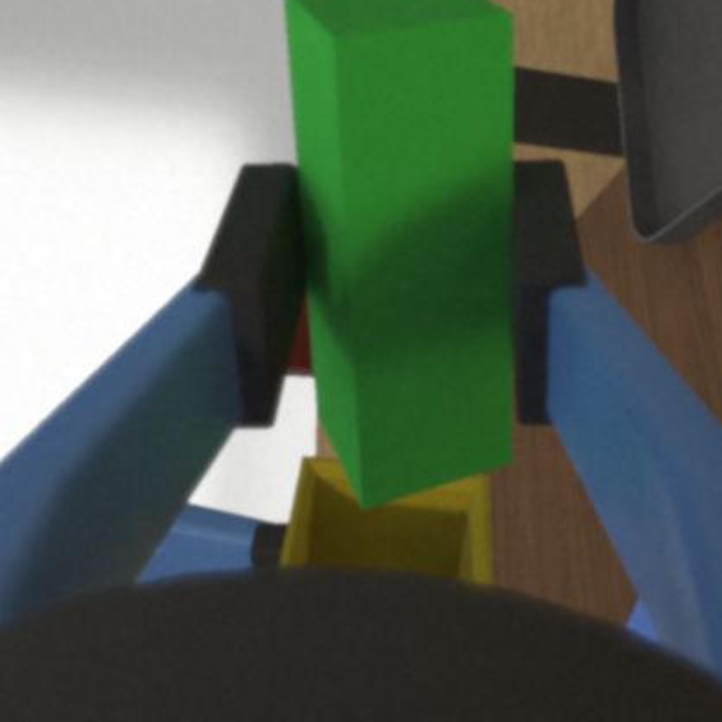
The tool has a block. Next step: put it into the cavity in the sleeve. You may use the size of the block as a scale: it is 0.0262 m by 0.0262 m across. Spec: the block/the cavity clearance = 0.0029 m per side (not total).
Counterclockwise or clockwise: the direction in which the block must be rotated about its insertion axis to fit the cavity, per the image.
clockwise
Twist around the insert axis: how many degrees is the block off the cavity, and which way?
23°, counterclockwise
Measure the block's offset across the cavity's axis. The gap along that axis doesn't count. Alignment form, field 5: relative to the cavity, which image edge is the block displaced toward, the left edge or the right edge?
Right edge
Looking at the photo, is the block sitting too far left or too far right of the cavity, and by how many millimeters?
Too far right, 1.4 mm
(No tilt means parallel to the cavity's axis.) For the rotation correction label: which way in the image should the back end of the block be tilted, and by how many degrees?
Right, 8°
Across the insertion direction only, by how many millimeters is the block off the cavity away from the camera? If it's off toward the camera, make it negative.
-7.5 mm
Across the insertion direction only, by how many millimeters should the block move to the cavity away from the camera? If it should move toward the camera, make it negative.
+7.5 mm
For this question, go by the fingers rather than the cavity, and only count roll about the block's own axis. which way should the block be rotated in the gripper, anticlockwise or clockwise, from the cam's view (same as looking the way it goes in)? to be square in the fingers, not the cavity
clockwise
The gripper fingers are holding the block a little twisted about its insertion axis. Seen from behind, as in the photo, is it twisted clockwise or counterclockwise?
Counterclockwise
